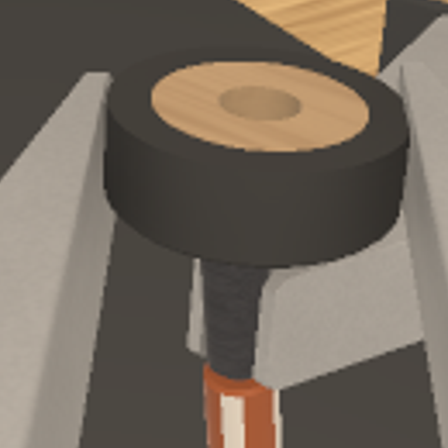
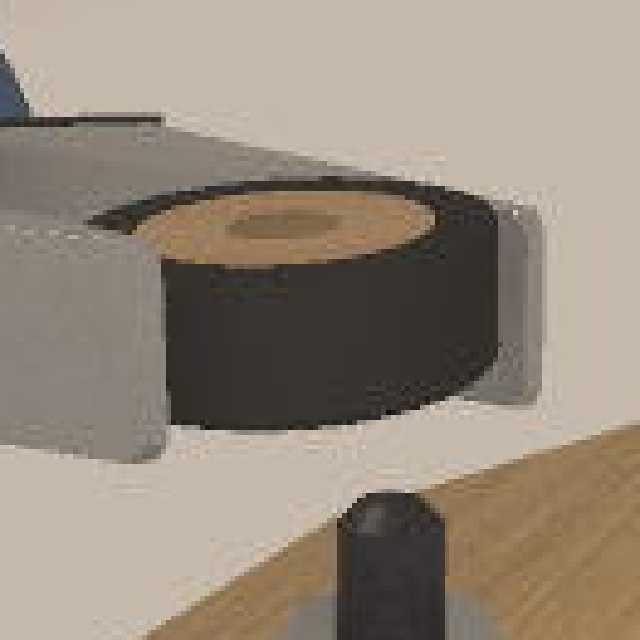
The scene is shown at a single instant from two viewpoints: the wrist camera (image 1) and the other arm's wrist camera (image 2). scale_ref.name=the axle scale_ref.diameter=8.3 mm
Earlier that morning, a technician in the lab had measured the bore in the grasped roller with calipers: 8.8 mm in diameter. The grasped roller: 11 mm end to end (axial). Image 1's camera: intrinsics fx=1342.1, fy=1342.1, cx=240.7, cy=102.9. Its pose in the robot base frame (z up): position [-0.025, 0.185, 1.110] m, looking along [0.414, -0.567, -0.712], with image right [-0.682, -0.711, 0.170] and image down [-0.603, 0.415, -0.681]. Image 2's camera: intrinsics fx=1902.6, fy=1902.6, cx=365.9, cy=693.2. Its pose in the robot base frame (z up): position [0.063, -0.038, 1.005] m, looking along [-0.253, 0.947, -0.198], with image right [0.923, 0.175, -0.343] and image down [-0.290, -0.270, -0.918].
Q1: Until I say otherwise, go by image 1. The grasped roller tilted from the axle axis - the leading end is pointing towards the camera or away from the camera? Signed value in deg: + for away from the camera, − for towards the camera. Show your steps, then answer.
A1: If it were straight, the grasped roller would be seen about 57° from end-on
It's seen about 62° from end-on
Its tail end leans 62 - 57 = 5° away from the camera, so its leading end points towards the camera
Final answer: -5

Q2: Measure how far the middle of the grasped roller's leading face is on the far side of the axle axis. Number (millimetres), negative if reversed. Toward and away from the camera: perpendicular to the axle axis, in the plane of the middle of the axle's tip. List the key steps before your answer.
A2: Image 1: leading end at [251, 194], axle at [232, 217]
Image 2: leading end at [293, 364], axle at [390, 498]
Let g be the gap along the axis, d the offset away from image 1's camera, and s the offset to the right in image 1
s ≈ 2.2 mm
In image 1 it looks 2.3 mm out along the axis: 0.83 g + 0.56 d = 2.3
In image 2 it looks 10.3 mm out along the axis: 0.97 g - 0.18 d - 0.14 s = 10.3
Solving: g = 9.2 mm, d = -9.5 mm
Final answer: -9.5

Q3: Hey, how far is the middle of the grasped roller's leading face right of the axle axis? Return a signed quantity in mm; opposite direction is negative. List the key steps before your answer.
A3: Leading end at [251, 194], axle at [232, 217]
Gap along the axis ≈ 9.2 mm
Pushed straight on, it lands at [254, 264]
Its miss has a component of 19.5 px right
Scale that way ≈ 8.82 px/mm
Offset = 19.5 / 8.82 = 2.2 mm
Final answer: 2.2

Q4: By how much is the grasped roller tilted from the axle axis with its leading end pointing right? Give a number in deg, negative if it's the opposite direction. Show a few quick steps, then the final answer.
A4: Leading end at [251, 194]
10 mm back along its center line: [259, 109]
If it were straight, that would be at [248, 113]
The difference has a component of 11.6 px right
At about 9.65 px/mm, that's 11.6 / 9.65 = 1.2 mm
Its tail end leans asin(1.2 / 10) = 7° that way, so its leading end points left
Final answer: -7

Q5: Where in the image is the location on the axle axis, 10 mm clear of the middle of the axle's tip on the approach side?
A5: [229, 144]

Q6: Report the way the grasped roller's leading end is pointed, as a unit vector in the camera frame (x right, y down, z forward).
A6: [-0.08, 0.91, 0.40]

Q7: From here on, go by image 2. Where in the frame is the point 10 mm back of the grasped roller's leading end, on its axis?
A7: [284, 235]

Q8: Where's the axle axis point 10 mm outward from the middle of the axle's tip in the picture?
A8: [390, 366]

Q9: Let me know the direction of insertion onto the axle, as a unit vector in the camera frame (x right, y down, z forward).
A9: [0.01, 0.95, 0.33]

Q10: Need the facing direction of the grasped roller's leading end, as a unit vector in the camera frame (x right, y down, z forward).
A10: [0.05, 0.89, 0.46]

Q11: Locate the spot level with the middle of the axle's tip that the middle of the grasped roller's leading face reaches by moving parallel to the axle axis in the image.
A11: [295, 481]

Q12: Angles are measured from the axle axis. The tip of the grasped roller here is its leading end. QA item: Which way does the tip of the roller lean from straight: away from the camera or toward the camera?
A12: The tip leans 8° away from the camera.

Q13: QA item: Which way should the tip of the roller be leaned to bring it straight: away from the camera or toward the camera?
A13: The tip should be leaned 8° toward the camera.
